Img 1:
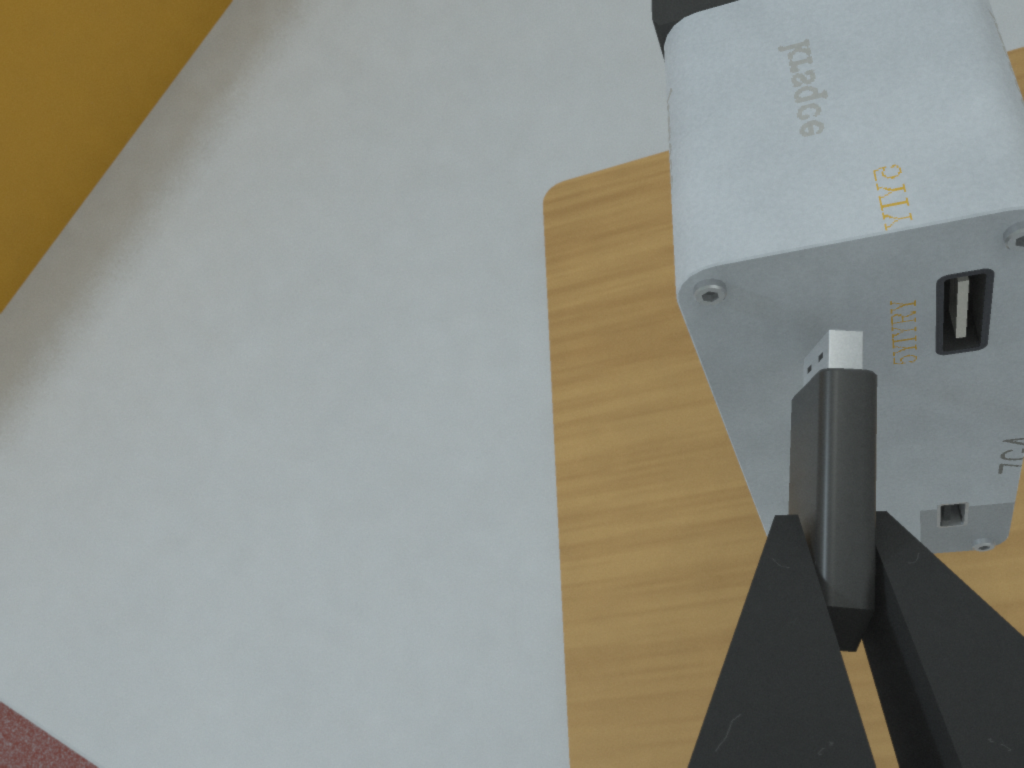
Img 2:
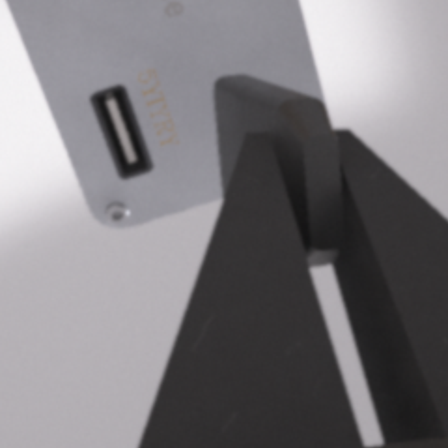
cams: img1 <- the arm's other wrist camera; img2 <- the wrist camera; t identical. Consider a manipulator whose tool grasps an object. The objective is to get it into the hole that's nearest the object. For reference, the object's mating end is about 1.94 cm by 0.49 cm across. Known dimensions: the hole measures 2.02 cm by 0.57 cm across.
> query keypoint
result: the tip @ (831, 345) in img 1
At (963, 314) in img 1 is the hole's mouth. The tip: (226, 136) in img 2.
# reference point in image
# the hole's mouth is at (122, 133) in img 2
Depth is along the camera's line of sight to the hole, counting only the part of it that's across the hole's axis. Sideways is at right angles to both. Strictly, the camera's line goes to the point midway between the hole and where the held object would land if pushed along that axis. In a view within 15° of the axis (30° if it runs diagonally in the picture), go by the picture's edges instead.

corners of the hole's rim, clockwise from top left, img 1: (944, 279), (986, 272), (980, 346), (942, 351)
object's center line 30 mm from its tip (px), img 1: (827, 539)
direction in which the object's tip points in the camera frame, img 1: [0.08, -0.98, 0.18]
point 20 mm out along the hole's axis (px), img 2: (137, 189)
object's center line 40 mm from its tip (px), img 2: (309, 184)
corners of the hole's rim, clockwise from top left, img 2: (94, 97), (120, 88), (149, 168), (123, 176)
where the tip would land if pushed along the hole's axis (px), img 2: (220, 123)
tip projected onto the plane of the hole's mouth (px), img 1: (827, 318)

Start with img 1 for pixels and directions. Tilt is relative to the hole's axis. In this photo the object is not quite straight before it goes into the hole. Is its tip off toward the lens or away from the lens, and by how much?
Toward the lens, 17.8°

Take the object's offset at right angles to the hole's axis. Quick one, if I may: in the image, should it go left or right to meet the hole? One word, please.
right

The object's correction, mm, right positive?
19.3 mm

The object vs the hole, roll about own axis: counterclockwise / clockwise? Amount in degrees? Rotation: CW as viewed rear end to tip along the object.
clockwise, 15.7°

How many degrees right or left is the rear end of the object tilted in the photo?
10.5° left.

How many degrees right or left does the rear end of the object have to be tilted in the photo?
10.5° right.

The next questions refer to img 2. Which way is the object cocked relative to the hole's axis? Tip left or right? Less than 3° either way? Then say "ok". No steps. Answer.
left
